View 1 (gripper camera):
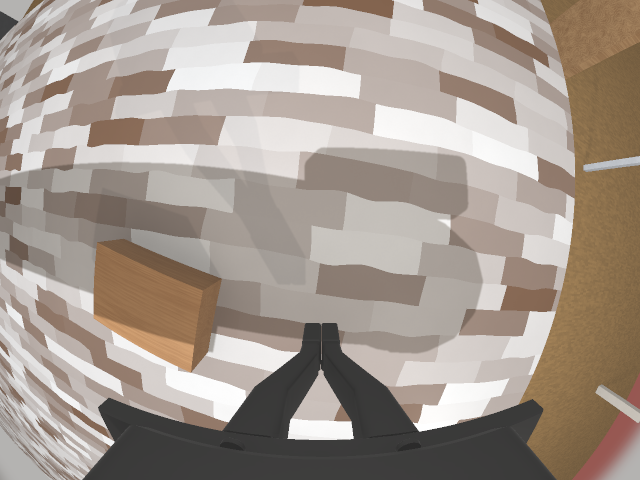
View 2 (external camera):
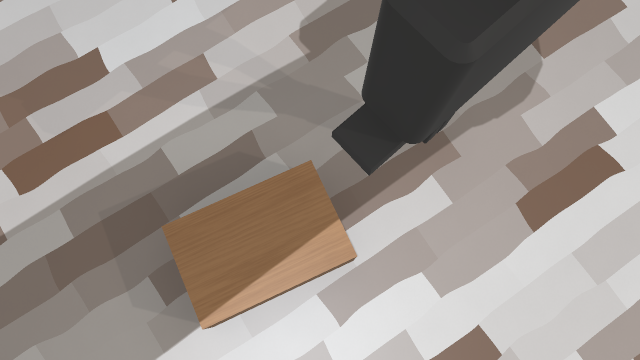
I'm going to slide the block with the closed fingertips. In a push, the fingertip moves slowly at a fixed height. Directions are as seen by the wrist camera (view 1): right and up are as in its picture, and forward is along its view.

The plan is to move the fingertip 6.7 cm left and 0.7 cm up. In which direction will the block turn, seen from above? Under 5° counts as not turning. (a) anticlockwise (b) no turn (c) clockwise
b

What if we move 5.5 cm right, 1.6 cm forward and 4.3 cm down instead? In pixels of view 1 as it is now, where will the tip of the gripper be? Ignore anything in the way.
(415, 388)
